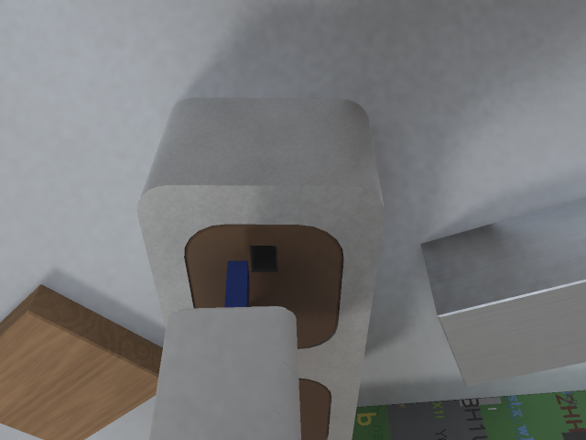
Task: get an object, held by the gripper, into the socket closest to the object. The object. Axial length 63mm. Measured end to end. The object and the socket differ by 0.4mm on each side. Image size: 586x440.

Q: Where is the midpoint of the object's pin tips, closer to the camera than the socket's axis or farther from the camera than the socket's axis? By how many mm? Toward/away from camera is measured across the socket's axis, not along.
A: Closer, 1.4 mm
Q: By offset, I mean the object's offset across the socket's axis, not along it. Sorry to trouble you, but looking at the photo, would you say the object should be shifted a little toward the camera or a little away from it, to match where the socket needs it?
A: away
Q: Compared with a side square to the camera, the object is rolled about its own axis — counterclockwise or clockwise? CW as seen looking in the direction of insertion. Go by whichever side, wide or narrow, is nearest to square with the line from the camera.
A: Counterclockwise
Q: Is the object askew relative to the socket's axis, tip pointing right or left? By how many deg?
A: Left, 3 degrees
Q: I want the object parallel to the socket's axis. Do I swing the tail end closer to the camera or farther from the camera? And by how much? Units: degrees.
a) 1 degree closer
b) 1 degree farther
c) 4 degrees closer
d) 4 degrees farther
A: c
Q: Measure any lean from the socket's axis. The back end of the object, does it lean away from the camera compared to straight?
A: Yes
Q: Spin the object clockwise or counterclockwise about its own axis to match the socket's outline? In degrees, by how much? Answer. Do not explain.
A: 0 degrees
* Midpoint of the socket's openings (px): [265, 293]
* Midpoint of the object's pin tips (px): [242, 301]
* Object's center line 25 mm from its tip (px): [238, 412]
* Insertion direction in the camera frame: [0.01, -0.67, 0.75]
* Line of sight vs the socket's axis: 49 degrees
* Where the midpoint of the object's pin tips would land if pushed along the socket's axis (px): [243, 288]
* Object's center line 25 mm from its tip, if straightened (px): [231, 408]
